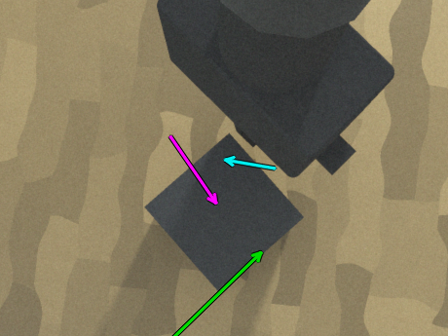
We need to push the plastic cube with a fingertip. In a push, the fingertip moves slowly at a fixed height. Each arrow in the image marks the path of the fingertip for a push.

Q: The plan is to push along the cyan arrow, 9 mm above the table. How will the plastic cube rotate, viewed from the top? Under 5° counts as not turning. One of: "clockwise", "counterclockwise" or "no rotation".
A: counterclockwise
